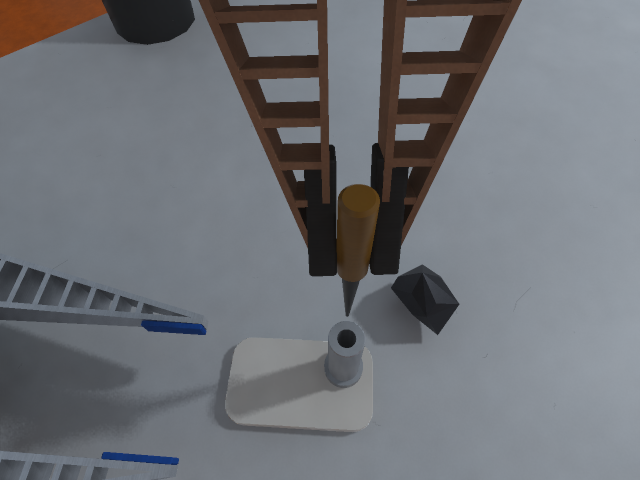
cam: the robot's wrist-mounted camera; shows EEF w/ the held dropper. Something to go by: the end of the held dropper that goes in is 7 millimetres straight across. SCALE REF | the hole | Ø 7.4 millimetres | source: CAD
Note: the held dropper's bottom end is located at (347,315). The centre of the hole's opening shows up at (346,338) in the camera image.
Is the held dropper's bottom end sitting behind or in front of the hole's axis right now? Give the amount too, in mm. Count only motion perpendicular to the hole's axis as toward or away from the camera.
behind, 9.5 mm
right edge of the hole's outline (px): (356,339)
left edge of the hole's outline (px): (337,337)
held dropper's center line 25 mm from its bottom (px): (349,289)
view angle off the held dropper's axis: 20.5°
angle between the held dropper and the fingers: 25.8°
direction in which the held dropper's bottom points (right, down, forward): [0.02, 0.51, 0.86]
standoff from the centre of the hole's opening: 0.2 mm
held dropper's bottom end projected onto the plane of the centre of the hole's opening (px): (347,315)
